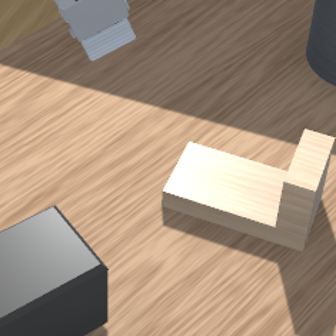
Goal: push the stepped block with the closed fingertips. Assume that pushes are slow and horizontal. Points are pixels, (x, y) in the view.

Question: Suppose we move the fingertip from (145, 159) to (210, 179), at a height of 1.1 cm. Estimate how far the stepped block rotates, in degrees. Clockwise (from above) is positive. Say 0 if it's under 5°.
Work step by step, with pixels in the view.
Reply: In the view, it goes mostly right.
The center of mass is at (265, 190). Projected to the push's height, it's at (264, 196).
The push's line passes through the center of mass.
Pushing right, through the center of mass, slides it with almost no turn.
Answer: 0
